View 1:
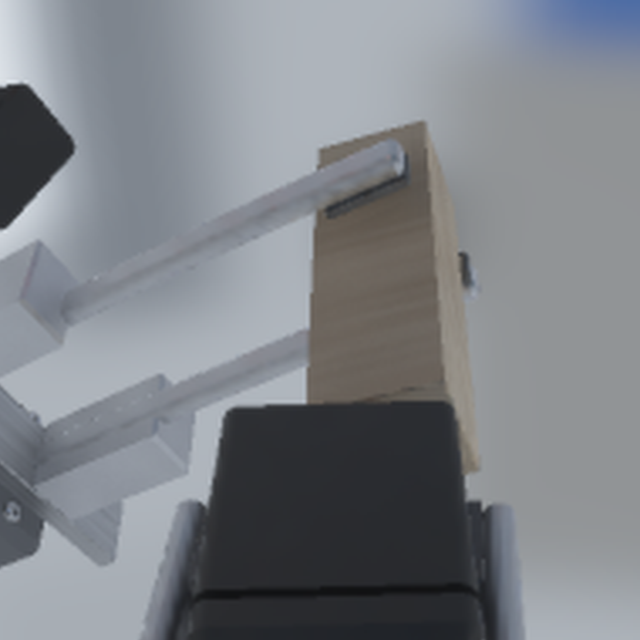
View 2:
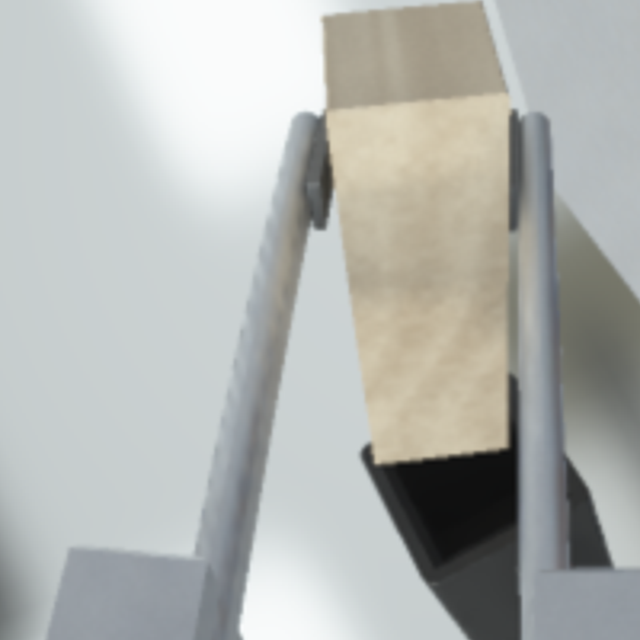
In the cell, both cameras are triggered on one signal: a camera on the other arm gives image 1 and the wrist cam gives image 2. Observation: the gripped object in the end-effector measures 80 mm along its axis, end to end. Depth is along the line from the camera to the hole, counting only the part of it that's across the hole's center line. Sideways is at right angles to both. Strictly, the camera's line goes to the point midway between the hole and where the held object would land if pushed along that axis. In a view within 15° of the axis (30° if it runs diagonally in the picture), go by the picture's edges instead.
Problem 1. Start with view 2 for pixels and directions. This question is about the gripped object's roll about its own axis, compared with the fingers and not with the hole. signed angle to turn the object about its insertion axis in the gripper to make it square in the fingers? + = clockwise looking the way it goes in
+10°

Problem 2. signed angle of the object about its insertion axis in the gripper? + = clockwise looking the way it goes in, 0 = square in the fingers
-10°

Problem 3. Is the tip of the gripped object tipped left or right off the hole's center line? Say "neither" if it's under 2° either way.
Left

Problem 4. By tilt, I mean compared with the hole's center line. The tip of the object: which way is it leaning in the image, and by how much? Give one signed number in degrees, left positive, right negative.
13°

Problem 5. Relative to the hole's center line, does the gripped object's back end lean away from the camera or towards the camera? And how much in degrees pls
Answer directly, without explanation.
Away, 1°

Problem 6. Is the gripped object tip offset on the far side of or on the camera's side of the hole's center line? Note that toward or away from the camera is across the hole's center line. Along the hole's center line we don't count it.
Far side

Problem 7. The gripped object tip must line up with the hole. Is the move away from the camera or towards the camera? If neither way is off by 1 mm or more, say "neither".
Towards

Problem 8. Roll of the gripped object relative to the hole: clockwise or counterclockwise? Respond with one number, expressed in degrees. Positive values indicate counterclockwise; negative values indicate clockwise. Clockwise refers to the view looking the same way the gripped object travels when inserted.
-17

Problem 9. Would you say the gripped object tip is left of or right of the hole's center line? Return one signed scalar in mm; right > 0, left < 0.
-0.5

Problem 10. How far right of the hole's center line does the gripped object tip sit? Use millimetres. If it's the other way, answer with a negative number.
-0.5
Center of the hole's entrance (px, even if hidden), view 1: x=343, y=495
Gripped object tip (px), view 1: x=395, y=444
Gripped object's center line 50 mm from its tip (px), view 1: x=390, y=259
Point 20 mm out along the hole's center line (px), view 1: x=344, y=425
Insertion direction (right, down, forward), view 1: [0.06, 0.61, -0.79]
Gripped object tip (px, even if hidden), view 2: x=432, y=405
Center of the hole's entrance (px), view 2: x=470, y=473
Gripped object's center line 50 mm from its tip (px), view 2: x=418, y=210
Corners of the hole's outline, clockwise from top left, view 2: x=386, y=455, x=498, y=395, x=559, y=491, x=439, y=556
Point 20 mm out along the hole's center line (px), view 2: x=445, y=423
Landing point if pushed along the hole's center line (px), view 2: x=450, y=440
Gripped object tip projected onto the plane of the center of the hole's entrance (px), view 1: x=398, y=494
